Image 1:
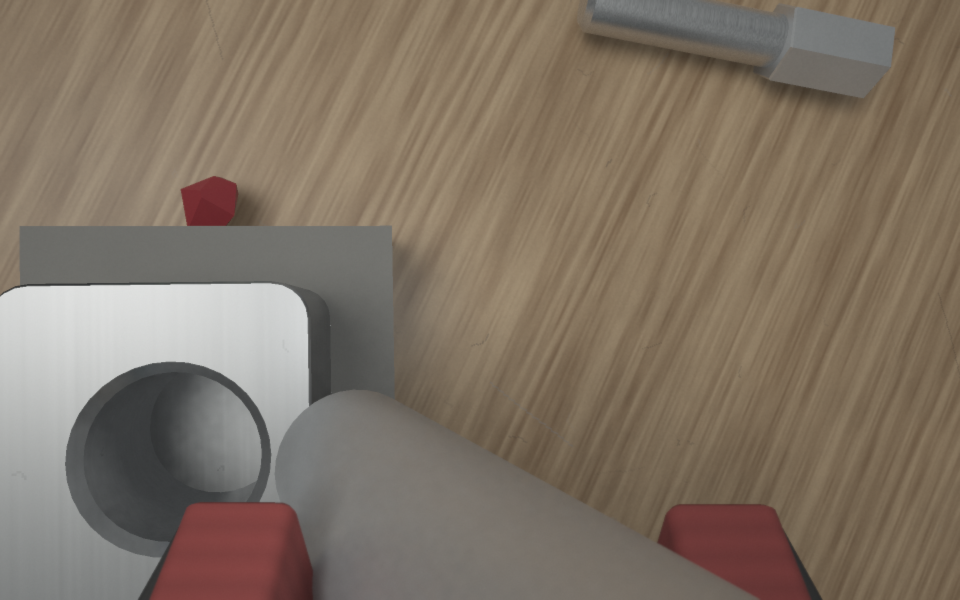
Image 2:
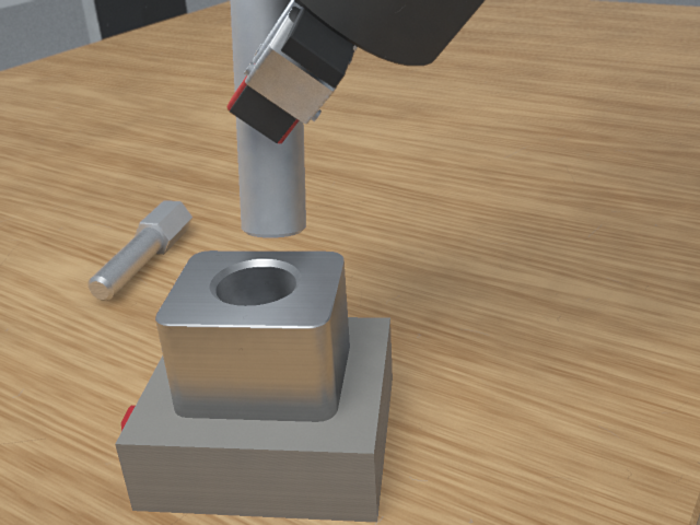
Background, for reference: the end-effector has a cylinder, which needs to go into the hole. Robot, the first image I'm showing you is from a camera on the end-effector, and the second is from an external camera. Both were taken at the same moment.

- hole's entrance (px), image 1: (170, 459)
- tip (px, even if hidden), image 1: (352, 463)
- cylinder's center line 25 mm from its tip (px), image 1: (387, 505)
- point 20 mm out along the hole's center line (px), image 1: (124, 490)
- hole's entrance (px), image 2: (255, 281)
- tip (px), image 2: (274, 231)
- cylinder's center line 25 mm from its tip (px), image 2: (271, 168)
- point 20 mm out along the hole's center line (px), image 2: (249, 232)
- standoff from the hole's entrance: 5 mm
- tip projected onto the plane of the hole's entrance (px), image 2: (275, 241)
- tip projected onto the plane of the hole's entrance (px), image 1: (353, 457)
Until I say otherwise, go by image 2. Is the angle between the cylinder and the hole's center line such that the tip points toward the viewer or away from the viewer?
toward
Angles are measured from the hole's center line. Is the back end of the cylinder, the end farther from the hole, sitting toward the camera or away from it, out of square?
Away from it
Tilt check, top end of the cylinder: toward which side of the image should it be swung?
Left
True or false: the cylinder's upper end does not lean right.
false
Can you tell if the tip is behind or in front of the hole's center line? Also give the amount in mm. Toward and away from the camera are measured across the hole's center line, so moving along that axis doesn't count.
30 mm behind
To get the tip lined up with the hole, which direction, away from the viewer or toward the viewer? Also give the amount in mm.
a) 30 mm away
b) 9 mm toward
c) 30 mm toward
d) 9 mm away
c
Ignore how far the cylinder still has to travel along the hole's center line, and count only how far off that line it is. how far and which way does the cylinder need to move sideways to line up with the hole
9 mm left
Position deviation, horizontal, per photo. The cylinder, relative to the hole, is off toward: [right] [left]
Right
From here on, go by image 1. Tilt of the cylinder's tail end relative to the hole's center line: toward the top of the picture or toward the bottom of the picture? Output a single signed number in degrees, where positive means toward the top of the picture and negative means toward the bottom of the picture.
-1
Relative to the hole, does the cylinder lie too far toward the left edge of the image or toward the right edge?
It lies too far toward the right edge.
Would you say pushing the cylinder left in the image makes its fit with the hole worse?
No
